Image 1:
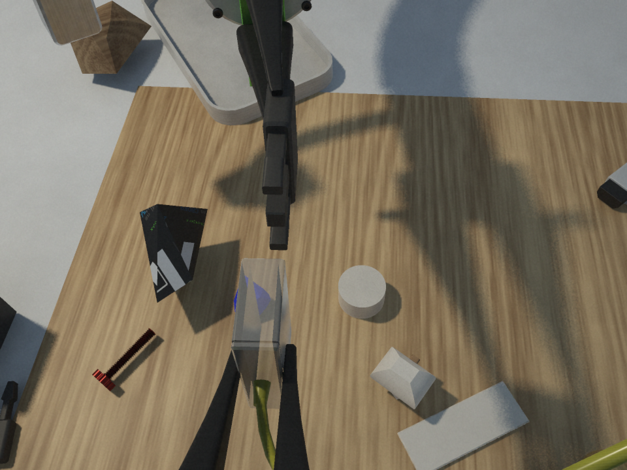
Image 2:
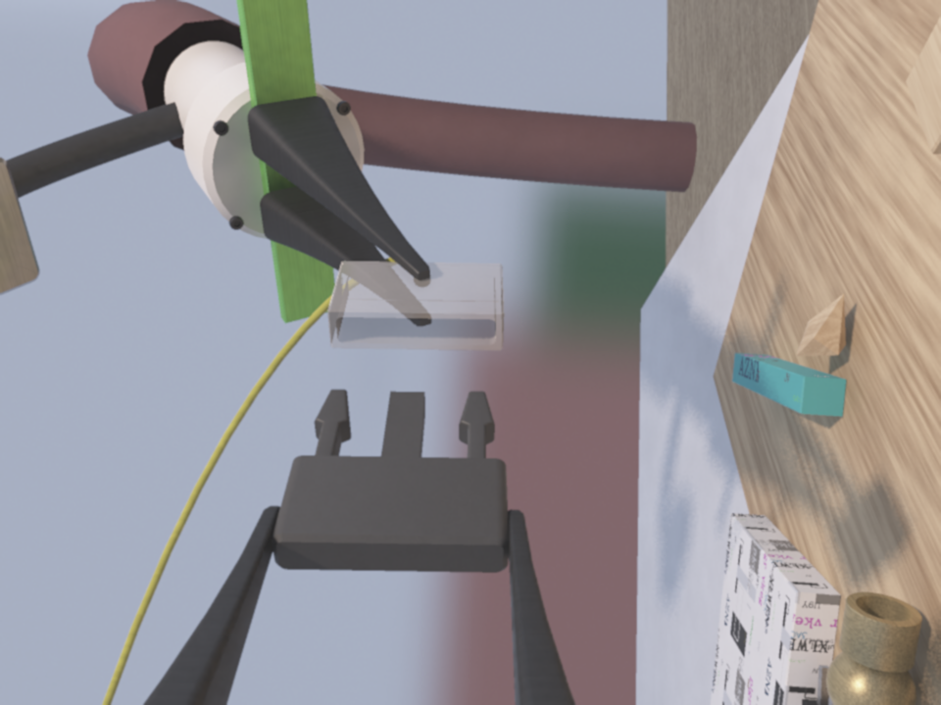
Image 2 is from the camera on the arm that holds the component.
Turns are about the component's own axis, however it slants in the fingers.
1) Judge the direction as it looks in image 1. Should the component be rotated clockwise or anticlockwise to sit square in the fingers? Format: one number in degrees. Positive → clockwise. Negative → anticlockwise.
0
